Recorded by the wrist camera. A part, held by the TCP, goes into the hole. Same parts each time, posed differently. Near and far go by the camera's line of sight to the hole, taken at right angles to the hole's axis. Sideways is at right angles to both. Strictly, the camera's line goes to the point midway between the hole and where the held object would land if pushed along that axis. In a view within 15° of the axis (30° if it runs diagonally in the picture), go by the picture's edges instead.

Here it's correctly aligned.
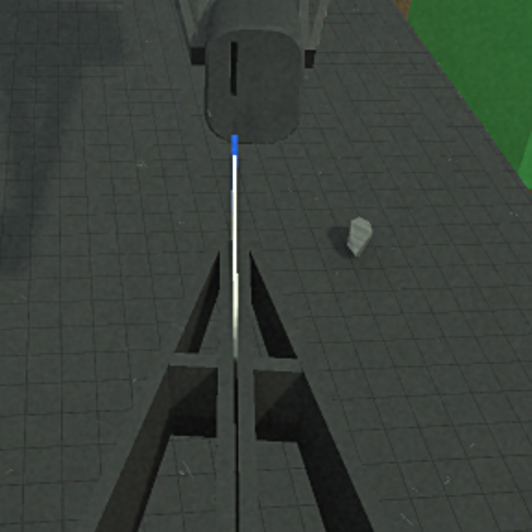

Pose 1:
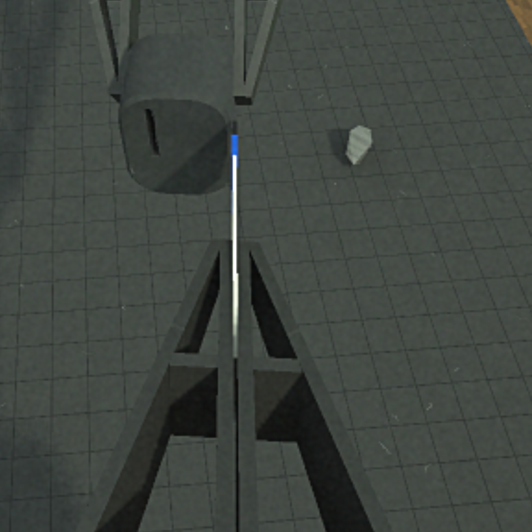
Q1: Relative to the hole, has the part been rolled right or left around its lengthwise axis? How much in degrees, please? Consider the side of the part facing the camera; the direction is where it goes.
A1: 3 deg right
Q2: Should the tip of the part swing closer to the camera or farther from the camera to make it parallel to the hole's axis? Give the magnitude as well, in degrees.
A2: 15 deg closer
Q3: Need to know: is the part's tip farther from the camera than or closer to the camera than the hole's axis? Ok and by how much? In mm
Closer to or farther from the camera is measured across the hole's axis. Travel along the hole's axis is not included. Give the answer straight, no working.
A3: 0.1 mm farther
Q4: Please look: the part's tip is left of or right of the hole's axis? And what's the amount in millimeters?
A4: 15.5 mm right
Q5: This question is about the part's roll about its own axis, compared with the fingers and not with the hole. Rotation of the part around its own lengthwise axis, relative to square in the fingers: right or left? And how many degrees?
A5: 0 deg
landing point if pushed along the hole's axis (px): [234, 142]

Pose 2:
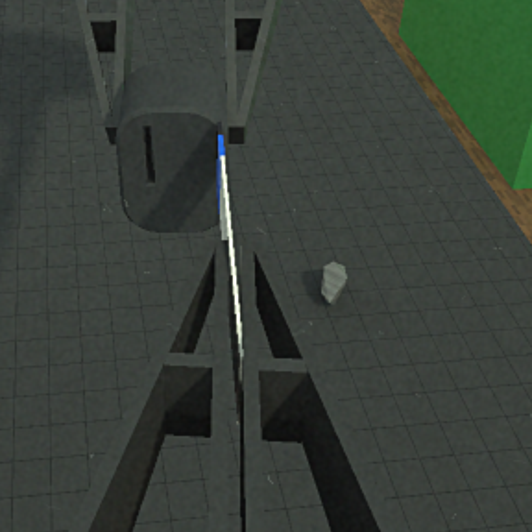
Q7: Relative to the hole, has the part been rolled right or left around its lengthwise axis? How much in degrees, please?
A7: 2 deg right
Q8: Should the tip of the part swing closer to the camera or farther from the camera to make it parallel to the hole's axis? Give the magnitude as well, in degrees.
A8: 0 deg
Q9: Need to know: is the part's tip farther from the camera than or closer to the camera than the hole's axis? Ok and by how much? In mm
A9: 3.0 mm closer
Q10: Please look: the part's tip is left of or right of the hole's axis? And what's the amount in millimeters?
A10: 13.0 mm right
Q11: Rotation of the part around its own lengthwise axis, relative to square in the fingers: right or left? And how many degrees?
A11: 0 deg
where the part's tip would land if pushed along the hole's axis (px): [218, 147]

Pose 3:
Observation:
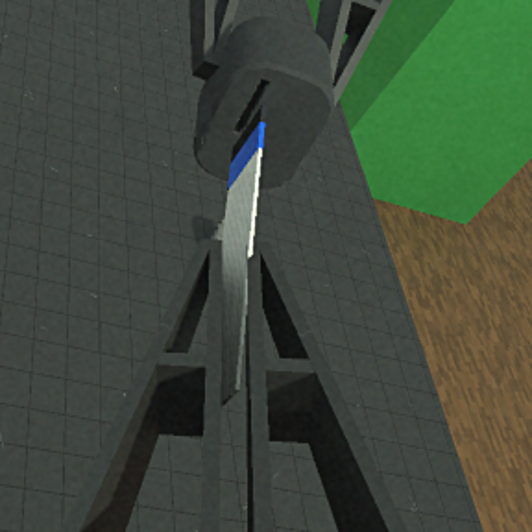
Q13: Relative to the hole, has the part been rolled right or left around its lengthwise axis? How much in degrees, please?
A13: 1 deg right
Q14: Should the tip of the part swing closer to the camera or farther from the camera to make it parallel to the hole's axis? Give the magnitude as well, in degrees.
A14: 7 deg farther
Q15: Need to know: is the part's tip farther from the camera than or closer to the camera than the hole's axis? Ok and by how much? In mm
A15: 0.2 mm farther
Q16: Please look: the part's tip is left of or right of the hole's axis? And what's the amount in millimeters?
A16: 0.1 mm left
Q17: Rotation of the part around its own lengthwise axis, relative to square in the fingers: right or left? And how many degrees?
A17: 22 deg right
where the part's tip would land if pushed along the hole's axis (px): [249, 108]

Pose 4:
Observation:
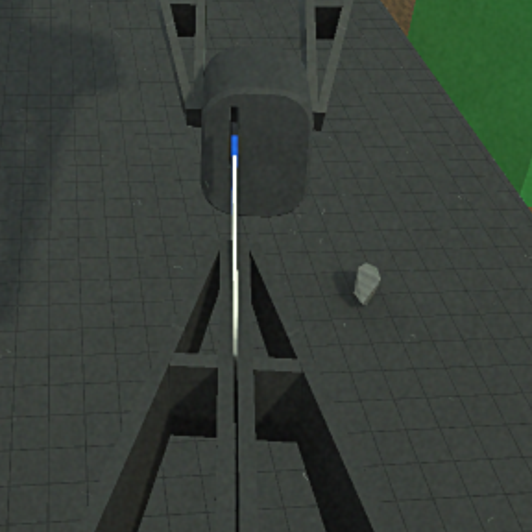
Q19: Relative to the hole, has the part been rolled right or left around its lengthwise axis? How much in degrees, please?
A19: 0 deg
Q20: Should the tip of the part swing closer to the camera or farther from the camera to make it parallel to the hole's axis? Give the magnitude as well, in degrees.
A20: 0 deg
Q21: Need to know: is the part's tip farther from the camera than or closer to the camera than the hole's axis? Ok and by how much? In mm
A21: 0.0 mm
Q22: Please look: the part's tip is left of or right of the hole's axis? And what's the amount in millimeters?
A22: 0.1 mm right
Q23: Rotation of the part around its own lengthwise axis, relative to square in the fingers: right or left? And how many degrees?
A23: 0 deg
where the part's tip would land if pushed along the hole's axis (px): [233, 137]

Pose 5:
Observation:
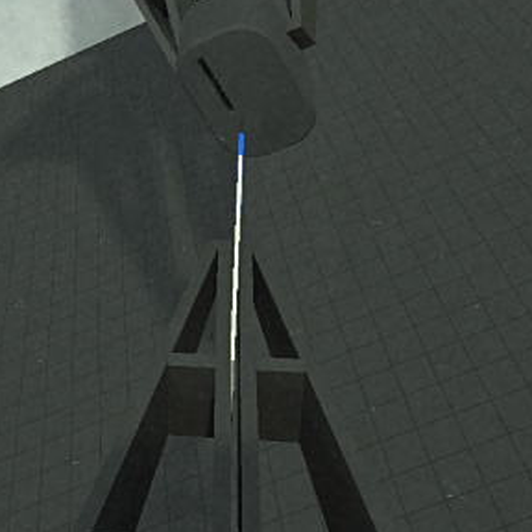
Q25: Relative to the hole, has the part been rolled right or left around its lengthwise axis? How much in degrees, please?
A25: 29 deg right
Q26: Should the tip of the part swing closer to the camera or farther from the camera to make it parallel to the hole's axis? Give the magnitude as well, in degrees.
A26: 0 deg
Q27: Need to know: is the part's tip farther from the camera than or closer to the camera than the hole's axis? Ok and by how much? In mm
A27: 5.4 mm farther
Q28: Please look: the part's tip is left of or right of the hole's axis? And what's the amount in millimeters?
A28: 5.2 mm right
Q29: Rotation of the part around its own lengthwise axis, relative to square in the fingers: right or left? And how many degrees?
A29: 0 deg
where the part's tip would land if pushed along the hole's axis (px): [241, 110]

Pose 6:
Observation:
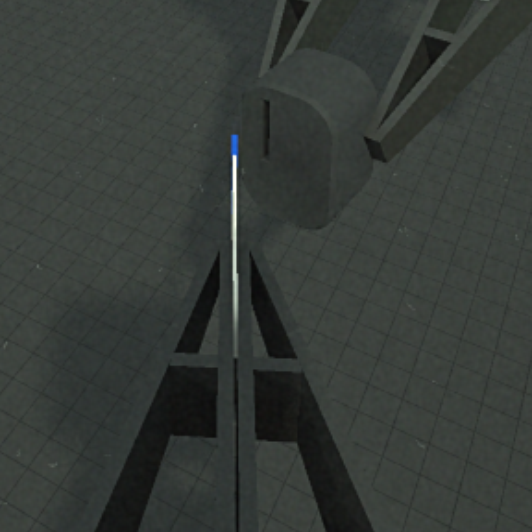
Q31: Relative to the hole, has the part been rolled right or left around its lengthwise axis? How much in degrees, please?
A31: 2 deg right
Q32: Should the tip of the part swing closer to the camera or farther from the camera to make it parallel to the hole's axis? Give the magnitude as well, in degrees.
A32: 22 deg closer
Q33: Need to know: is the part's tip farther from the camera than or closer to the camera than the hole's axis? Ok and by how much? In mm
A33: 1.8 mm farther
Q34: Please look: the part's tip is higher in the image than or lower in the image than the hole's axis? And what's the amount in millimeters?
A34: 1.1 mm higher
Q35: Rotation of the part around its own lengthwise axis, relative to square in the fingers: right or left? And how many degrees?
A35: 0 deg
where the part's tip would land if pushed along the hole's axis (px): [256, 131]

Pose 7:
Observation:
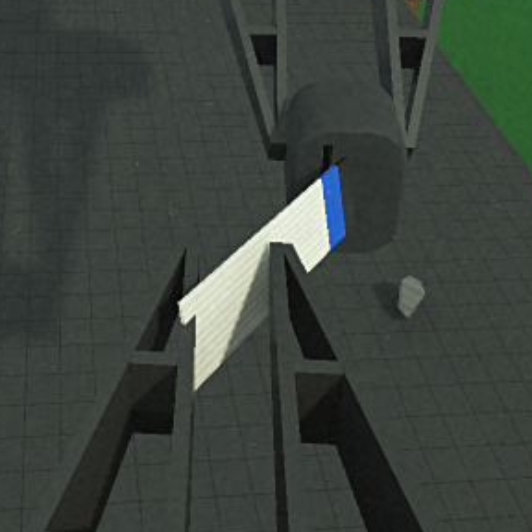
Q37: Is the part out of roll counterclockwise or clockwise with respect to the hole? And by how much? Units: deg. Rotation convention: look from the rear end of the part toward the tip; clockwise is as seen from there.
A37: 13 deg counterclockwise
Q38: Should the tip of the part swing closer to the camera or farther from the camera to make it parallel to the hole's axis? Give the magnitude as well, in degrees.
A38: 17 deg closer
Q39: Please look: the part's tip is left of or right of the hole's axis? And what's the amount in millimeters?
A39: 3.8 mm right
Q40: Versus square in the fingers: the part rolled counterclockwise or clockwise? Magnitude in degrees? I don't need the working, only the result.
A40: 10 deg counterclockwise
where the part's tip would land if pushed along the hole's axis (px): [345, 174]
